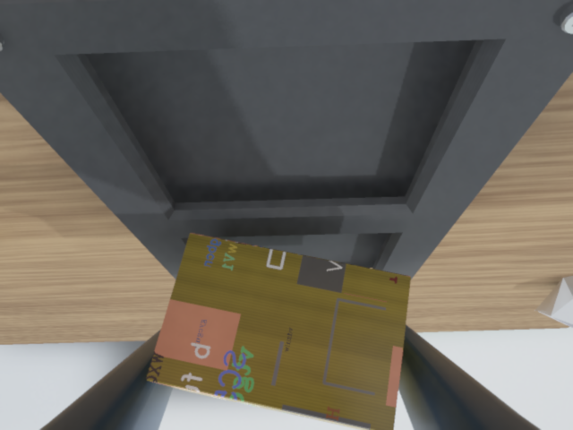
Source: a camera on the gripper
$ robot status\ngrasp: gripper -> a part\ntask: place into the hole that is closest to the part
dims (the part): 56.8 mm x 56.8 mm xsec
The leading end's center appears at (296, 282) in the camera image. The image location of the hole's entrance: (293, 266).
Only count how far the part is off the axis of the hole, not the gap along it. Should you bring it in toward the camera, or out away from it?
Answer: Out away from it
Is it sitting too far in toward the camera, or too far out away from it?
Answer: Too far in toward the camera
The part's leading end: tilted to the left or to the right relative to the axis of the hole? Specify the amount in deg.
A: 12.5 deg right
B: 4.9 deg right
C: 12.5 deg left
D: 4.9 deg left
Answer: A
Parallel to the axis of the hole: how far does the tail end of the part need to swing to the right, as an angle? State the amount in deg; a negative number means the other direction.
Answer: +12.5
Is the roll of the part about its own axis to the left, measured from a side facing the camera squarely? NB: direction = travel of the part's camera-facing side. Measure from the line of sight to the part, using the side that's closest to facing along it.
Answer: Yes
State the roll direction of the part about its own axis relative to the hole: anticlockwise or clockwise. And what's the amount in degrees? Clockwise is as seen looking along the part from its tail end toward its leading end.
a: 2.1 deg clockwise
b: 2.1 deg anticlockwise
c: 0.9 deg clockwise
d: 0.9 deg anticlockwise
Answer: a
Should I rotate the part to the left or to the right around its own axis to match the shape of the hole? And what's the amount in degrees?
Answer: Left, 2.1 deg
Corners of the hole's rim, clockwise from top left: (189, 240), (394, 235), (369, 285), (221, 289)
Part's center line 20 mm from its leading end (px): (282, 348)
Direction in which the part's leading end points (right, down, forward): [0.20, -0.91, 0.37]
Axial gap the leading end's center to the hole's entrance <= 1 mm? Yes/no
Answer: No
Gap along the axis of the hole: 11.3 mm
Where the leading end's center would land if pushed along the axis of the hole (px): (295, 247)
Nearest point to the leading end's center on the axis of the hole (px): (294, 298)
